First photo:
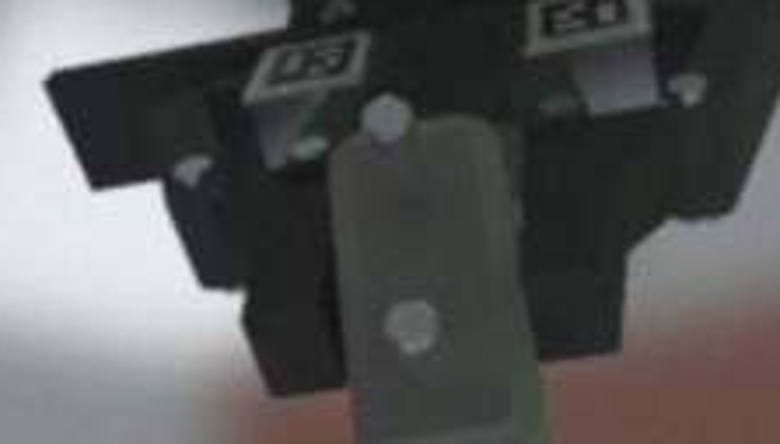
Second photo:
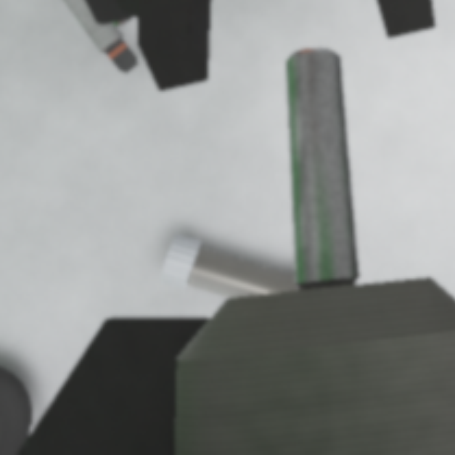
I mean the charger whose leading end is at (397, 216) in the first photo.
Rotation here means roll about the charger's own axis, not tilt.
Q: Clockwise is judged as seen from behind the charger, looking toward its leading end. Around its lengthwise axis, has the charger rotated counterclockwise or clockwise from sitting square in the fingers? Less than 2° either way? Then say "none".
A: Clockwise
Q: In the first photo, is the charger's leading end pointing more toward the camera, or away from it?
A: Toward
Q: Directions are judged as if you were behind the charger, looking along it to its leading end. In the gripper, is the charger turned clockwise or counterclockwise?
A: Clockwise
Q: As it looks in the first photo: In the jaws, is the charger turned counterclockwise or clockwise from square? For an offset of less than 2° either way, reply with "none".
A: Counterclockwise
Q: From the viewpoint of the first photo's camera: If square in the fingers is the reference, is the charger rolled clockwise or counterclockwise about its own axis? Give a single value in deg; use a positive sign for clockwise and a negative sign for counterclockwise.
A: -3
